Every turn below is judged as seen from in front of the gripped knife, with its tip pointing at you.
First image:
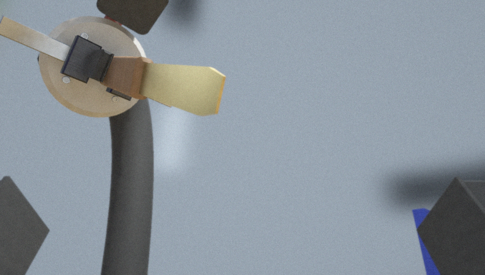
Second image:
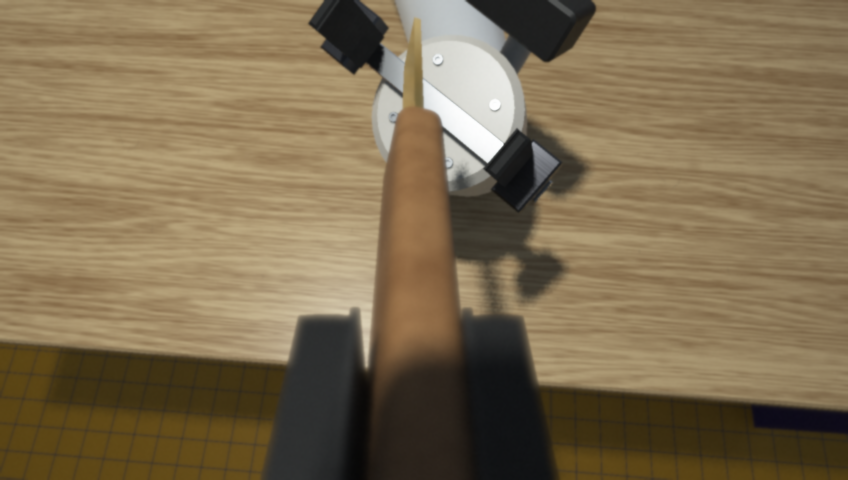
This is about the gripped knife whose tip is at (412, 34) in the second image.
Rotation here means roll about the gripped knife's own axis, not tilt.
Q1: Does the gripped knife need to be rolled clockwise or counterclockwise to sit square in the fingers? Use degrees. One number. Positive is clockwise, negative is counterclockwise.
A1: 12.0

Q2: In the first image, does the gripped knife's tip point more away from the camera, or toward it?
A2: toward

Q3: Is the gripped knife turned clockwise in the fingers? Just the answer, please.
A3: no

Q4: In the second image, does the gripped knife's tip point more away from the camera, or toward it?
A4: away
